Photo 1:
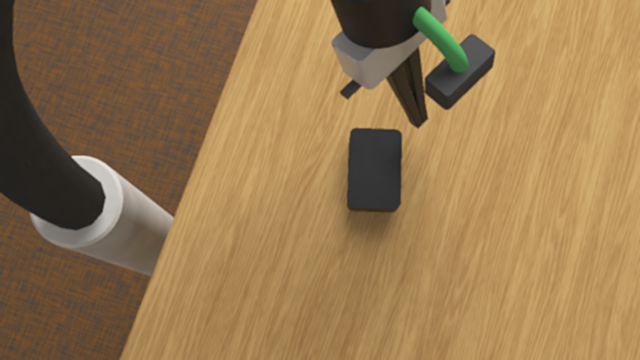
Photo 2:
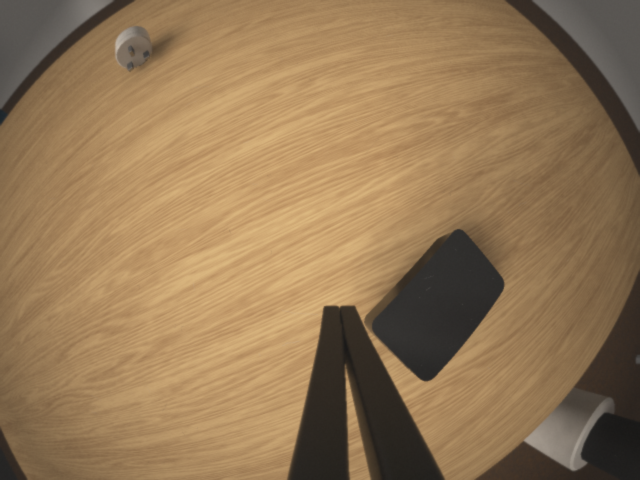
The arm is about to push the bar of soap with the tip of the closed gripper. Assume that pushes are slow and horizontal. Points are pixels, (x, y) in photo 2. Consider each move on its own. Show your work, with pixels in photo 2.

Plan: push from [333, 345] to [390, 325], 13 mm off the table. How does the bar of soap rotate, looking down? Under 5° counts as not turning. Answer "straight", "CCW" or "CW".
Center of mass: [438, 304]
The line of the push goes through the center of mass.
That leaves almost no lever to turn it.
Answer: straight

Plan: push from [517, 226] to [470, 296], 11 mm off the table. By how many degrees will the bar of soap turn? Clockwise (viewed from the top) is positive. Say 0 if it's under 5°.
Center of mass: [438, 304]
Looking along the push, its line passes 15 mm left of the center of mass.
Pushing on the left turns it clockwise.
Answer: 19
